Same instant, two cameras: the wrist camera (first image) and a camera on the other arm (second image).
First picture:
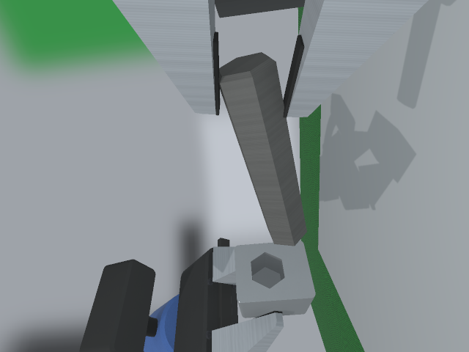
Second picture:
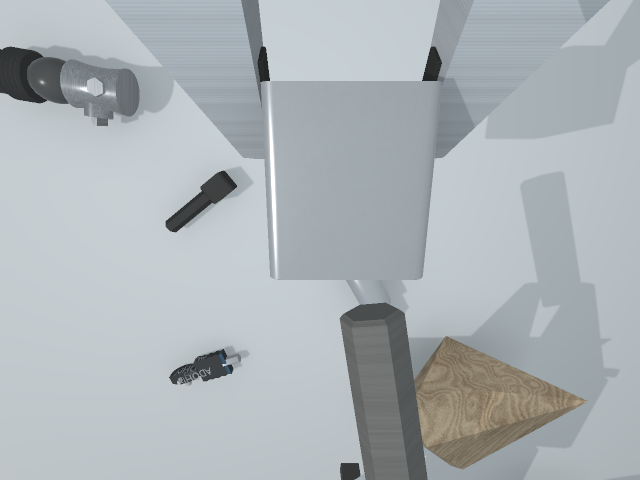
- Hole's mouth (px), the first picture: [267, 269]
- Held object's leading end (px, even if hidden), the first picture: [287, 231]
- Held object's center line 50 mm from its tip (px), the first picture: [264, 145]
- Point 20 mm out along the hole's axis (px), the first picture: [267, 253]
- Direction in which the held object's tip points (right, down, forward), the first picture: [0.29, 0.73, 0.62]
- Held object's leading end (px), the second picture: [370, 311]
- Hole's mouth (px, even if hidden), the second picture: [342, 250]
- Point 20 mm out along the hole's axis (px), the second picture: [340, 326]
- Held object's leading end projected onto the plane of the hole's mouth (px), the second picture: [374, 237]
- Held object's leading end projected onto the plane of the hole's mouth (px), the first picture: [284, 251]
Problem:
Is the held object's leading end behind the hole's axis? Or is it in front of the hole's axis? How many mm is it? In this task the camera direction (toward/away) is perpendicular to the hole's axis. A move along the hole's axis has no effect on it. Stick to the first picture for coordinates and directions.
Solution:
Behind, 11.1 mm
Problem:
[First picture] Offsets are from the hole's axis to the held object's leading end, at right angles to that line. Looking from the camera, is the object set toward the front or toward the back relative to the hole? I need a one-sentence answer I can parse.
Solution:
It is set toward the back.
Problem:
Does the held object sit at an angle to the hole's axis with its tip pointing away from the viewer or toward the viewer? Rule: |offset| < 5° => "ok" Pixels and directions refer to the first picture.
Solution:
Toward
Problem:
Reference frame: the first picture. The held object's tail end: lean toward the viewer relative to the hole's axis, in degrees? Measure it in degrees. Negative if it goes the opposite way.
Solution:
-6
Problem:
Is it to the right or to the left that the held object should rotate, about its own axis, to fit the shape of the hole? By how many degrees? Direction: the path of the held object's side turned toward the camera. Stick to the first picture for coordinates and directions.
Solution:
Left, 12°
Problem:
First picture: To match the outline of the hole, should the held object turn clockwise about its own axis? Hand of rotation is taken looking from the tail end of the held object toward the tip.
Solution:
Yes
